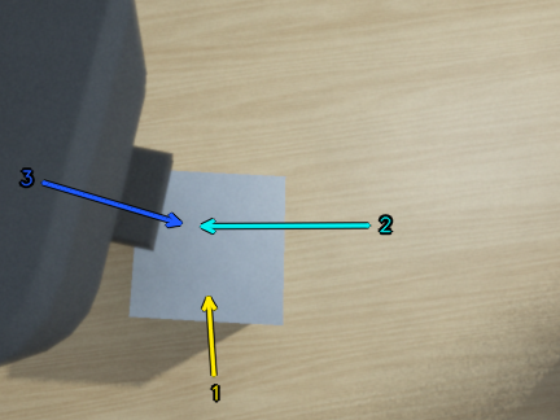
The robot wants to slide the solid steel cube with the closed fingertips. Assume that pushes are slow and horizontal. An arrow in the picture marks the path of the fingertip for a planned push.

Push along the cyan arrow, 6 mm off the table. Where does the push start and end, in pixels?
From (367, 225) to (202, 226)

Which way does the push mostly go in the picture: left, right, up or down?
left

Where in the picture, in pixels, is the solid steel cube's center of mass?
(205, 252)

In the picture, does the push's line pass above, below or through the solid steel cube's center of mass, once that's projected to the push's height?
Above it

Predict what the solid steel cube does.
It slides, and turns counterclockwise by about 20° (seen from above).
